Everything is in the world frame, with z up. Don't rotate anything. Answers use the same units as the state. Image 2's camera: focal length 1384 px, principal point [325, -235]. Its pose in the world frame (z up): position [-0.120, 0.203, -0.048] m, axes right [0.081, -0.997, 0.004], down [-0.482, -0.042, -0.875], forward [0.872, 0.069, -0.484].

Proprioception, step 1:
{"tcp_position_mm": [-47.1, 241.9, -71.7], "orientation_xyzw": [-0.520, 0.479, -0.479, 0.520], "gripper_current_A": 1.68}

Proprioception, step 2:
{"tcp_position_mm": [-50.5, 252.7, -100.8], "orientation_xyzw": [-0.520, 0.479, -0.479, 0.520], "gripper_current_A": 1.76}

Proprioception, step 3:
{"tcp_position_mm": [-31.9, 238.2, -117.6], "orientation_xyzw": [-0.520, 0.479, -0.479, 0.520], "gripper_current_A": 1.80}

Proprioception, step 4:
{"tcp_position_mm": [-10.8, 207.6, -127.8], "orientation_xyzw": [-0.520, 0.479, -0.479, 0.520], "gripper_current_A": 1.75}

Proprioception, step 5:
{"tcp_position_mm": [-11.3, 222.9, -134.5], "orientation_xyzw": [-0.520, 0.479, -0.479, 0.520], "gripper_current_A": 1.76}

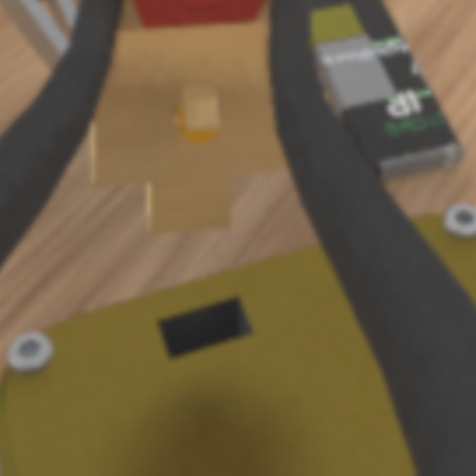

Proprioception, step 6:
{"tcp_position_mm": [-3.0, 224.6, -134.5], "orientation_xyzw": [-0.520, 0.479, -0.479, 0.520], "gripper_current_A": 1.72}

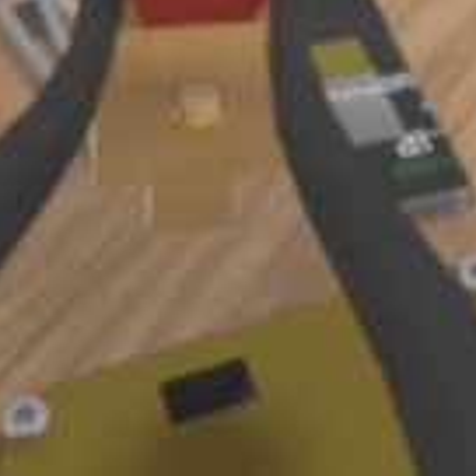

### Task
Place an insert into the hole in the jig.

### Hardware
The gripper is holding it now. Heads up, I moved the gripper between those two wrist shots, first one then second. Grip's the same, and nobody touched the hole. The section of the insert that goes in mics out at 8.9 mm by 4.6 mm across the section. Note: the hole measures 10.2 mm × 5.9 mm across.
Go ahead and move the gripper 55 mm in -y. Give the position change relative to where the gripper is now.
[0.0, -55.0, 0.0]
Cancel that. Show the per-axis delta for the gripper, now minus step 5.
[8.3, 1.7, 0.0]
